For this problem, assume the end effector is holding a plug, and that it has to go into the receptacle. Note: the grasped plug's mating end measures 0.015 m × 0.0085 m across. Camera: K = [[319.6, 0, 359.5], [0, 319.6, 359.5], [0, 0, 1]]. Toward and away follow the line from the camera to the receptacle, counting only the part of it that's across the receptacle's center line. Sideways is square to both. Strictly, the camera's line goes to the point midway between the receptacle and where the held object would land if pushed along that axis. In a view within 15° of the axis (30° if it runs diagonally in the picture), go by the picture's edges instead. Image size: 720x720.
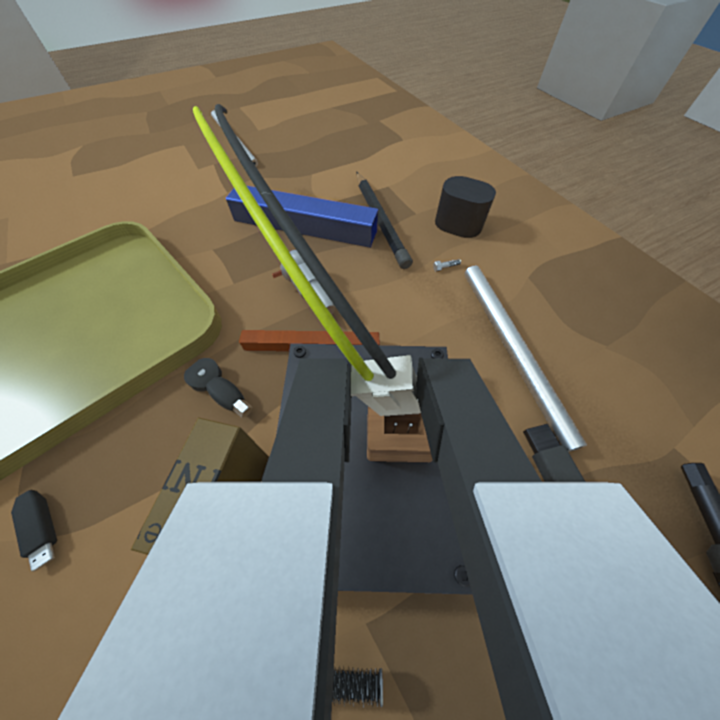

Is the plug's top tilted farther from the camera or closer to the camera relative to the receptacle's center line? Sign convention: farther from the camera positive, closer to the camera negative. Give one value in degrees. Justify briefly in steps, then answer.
Lower end at (401, 402)
20 mm back along its center line: (388, 385)
If it were straight, that would be at (409, 374)
The difference has a component of 14.8 px closer to the camera
At about 3.08 px/mm, that's 14.8 / 3.08 = 4.8 mm
Its top leans asin(4.8 / 20) = 14° that way, so its lower end points farther from the camera
=> -14

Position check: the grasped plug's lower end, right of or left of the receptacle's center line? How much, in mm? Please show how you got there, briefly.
Lower end at (401, 402), receptacle at (403, 423)
Gap along the axis ≈ 19.2 mm
Pushed straight in, it lands at (396, 421)
Its miss has a component of 7.8 px left
Scale that way ≈ 2.58 px/mm
Offset = 7.8 / 2.58 = 3.0 mm
=> Left, 3.0 mm

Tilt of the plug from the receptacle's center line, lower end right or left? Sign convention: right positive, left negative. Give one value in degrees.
+14
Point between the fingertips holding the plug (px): (384, 374)
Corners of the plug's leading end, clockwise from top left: (380, 392), (422, 388), (424, 413), (380, 416)
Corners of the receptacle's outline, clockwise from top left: (383, 411), (422, 412), (424, 434), (384, 433)
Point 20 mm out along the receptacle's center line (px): (410, 403)
